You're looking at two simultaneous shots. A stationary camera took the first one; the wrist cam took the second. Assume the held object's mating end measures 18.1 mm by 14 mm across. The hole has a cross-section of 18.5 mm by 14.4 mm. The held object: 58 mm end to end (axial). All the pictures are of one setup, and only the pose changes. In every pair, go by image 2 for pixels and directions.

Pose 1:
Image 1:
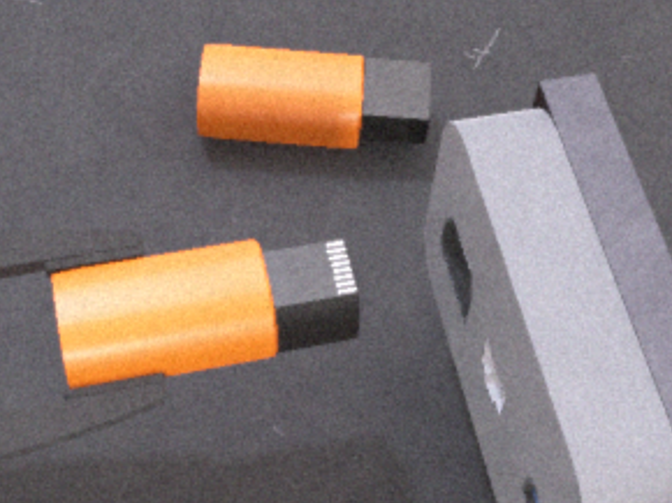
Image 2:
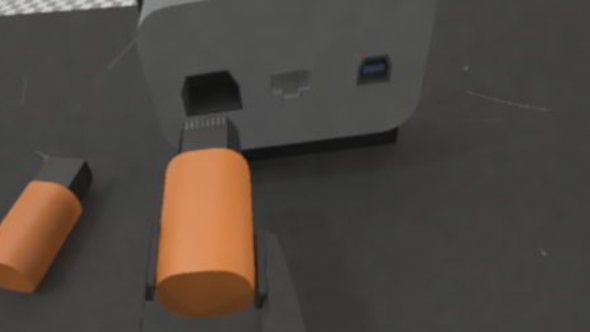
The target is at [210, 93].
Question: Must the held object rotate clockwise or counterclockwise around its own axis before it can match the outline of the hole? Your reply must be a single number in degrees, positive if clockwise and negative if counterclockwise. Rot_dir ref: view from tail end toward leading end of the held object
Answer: 0
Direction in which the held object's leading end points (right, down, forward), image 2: [0.02, -0.78, 0.62]

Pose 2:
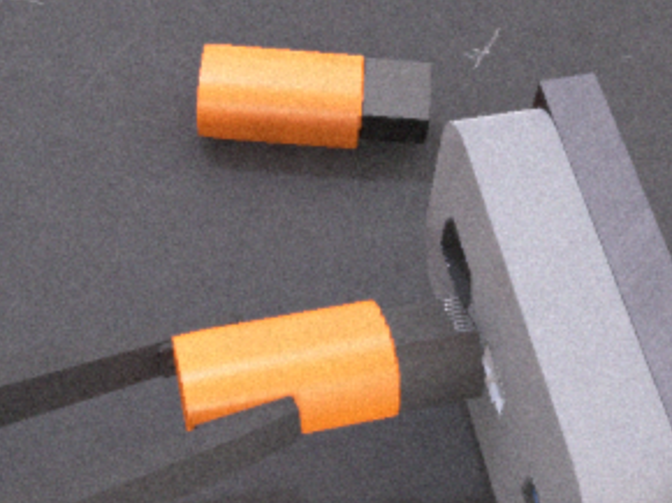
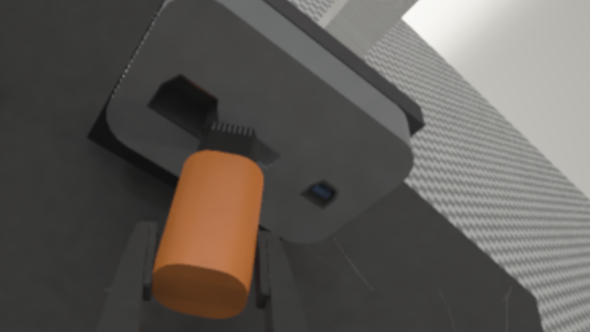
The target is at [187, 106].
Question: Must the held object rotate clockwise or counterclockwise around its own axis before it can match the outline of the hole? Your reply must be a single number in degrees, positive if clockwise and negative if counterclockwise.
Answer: 27
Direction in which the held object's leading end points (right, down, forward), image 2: [0.15, -0.74, 0.65]
